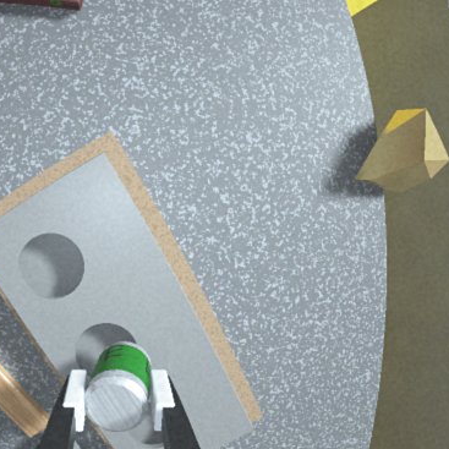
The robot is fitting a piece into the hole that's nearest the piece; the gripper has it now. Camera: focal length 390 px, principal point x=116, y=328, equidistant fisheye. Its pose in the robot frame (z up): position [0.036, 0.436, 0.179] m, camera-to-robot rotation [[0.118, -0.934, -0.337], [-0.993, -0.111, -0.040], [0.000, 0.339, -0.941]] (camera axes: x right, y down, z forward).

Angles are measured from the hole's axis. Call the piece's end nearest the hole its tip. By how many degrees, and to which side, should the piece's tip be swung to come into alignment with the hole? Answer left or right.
7 degrees, left
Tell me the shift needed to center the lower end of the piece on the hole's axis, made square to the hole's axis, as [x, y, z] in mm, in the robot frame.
[2.5, 8.4, 0.0]
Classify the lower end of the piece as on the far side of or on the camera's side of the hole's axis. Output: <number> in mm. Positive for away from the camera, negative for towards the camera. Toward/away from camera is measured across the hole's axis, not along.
3.4
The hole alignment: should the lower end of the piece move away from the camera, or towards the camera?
Towards
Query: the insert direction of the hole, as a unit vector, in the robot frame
[0.00, 0.00, -1.00]
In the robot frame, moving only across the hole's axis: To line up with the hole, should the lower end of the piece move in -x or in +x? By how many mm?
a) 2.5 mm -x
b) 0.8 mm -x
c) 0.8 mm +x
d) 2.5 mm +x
d
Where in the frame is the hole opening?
x=106, y=353
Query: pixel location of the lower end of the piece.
x=124, y=364
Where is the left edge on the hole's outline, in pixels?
x=74, y=352
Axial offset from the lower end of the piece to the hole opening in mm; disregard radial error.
4.4 mm
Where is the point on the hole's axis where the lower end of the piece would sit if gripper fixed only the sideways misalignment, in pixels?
x=106, y=357
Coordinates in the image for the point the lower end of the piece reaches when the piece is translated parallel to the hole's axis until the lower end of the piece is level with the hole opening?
x=124, y=360
